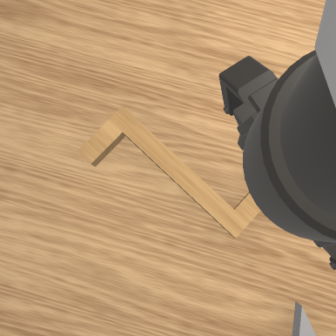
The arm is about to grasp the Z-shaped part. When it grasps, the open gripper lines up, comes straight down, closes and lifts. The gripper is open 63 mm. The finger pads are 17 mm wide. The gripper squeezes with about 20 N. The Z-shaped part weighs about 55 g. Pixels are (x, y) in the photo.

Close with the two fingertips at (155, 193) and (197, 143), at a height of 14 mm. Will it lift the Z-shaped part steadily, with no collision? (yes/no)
yes
